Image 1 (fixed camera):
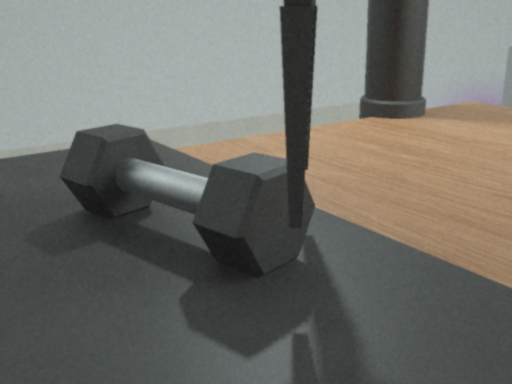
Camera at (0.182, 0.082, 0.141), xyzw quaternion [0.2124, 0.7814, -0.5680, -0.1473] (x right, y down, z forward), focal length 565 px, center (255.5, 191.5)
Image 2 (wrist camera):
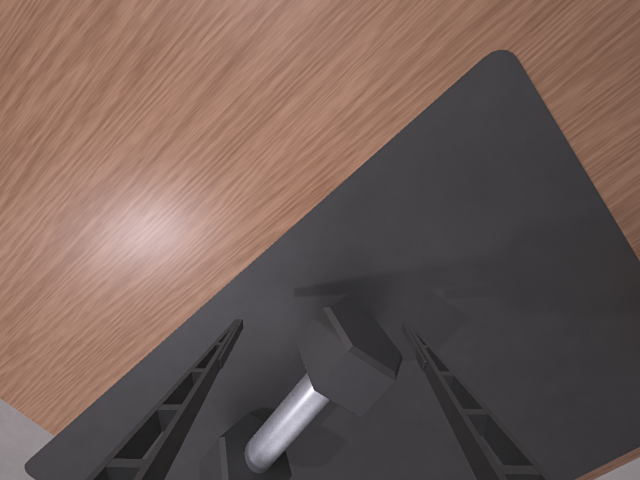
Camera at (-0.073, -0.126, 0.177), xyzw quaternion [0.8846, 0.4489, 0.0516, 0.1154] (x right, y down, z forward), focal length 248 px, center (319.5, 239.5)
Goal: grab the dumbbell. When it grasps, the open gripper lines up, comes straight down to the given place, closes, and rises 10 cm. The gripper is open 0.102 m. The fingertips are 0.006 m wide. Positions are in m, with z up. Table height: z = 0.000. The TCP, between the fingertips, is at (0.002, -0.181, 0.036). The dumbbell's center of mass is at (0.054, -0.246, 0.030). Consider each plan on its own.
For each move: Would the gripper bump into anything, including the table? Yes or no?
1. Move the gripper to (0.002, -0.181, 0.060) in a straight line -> No
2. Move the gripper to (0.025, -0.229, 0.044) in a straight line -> Yes
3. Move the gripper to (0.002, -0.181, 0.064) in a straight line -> No
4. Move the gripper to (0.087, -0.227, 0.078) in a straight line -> No
